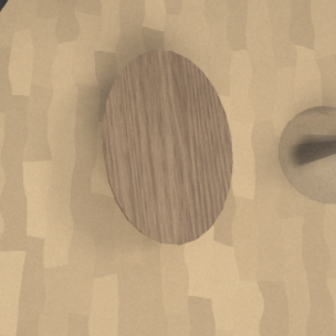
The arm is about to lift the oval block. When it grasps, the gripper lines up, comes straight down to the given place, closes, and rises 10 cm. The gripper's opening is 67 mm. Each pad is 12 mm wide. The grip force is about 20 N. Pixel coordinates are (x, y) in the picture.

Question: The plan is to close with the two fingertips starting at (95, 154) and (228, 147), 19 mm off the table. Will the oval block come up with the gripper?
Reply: Yes.
